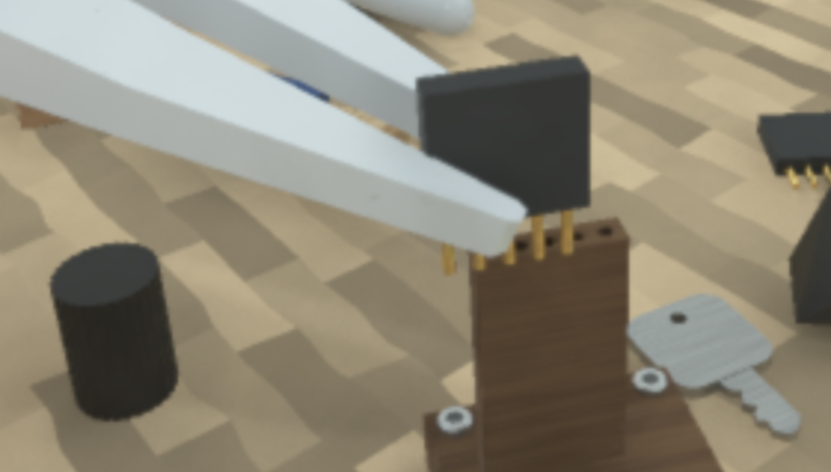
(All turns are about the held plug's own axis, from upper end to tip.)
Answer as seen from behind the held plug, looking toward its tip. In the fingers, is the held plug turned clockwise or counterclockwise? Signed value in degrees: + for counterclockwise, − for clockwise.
30
